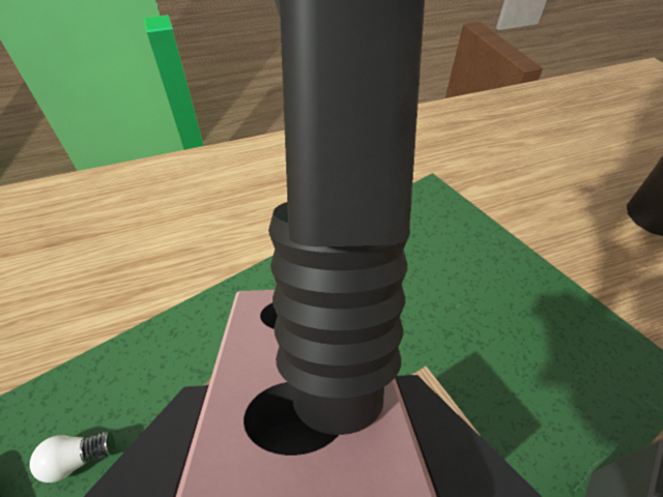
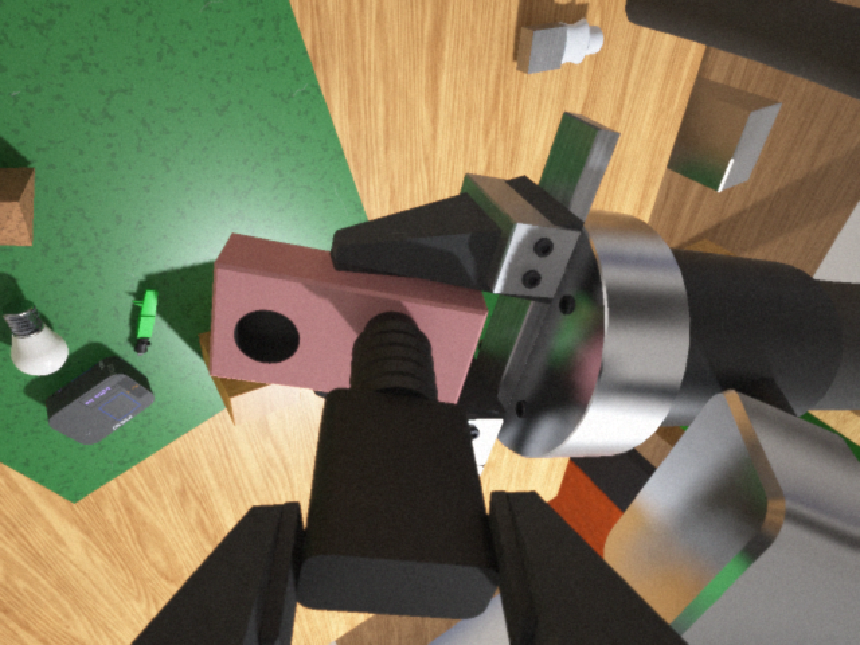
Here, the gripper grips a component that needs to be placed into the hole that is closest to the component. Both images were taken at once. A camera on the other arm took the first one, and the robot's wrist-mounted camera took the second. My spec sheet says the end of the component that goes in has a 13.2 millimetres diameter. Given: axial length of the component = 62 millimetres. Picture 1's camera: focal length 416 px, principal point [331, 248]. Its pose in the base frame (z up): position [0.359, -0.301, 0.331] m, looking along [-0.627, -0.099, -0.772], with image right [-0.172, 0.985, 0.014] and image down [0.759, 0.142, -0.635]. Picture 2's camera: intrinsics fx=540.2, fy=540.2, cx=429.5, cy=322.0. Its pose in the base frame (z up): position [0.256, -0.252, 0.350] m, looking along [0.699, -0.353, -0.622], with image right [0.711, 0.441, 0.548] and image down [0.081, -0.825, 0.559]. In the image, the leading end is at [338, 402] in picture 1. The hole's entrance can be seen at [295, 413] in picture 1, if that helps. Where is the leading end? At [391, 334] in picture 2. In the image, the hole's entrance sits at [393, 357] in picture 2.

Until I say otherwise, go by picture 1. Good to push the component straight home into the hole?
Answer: No. Shift the component 6.2 mm left and 1.9 mm closer to the camera. Then guide it straight in.
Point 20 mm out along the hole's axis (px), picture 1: [290, 286]
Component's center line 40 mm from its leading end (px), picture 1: [339, 117]
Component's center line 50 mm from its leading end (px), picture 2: [396, 514]
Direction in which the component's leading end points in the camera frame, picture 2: [-0.08, -0.53, 0.85]
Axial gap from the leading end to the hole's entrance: 0.2 mm
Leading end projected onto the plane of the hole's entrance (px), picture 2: [391, 334]
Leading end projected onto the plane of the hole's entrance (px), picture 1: [338, 403]

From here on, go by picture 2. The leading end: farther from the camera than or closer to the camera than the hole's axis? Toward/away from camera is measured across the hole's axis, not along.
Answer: Closer

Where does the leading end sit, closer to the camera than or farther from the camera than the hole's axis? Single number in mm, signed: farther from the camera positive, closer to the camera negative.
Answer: -6.5
